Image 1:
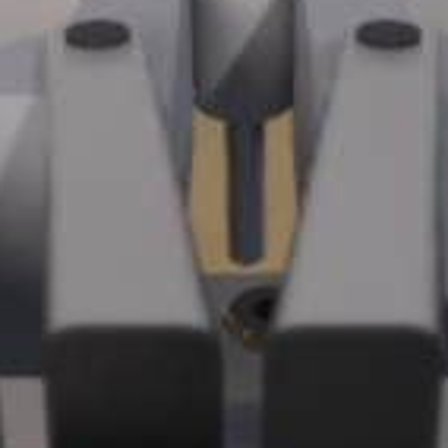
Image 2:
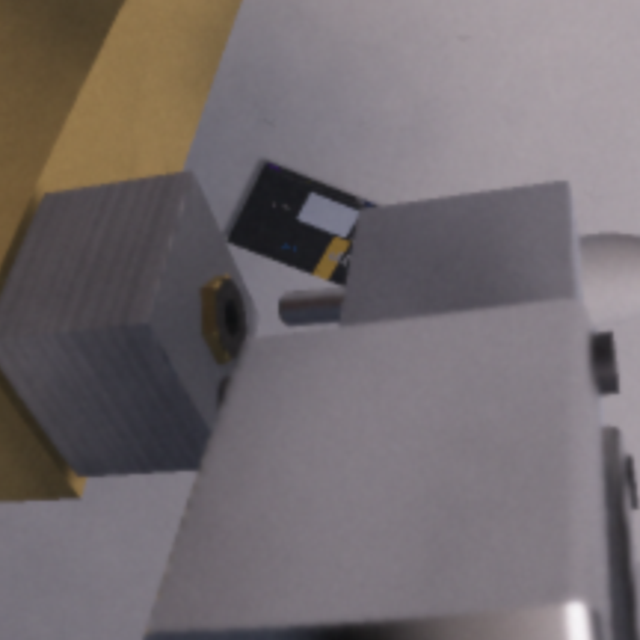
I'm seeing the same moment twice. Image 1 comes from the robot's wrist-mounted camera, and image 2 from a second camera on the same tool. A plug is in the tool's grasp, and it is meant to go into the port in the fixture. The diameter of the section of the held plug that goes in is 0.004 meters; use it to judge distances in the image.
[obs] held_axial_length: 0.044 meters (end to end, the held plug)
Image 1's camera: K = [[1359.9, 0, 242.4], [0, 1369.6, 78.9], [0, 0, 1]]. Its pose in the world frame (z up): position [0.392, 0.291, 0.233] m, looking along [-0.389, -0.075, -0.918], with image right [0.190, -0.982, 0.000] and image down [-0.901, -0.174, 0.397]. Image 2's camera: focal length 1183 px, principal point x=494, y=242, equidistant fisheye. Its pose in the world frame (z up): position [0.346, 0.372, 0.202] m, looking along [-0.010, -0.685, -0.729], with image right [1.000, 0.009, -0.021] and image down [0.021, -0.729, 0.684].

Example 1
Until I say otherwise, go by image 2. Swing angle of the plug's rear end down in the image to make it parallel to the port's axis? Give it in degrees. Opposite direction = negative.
-1
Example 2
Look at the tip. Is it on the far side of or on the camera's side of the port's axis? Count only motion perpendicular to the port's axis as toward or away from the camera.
camera's side
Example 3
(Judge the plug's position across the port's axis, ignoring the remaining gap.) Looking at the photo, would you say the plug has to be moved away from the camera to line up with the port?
Yes
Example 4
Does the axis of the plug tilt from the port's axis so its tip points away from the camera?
yes
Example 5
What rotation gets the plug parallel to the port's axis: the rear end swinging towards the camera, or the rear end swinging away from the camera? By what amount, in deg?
away, 2°
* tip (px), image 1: x=246, y=258
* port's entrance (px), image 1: x=273, y=310
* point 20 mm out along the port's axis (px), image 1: x=273, y=139
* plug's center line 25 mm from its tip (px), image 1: x=243, y=32
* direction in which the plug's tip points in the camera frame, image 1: [0.02, 0.90, 0.43]
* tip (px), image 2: x=282, y=309
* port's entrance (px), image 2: x=231, y=318
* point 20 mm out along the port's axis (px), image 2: x=396, y=299
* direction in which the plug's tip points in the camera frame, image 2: [-0.98, 0.10, 0.18]
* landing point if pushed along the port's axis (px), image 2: x=219, y=317
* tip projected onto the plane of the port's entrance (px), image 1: x=247, y=323
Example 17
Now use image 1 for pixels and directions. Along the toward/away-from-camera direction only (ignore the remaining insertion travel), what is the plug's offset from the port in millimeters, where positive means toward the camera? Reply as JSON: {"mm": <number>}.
{"mm": 2}
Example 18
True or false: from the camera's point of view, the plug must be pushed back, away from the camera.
True
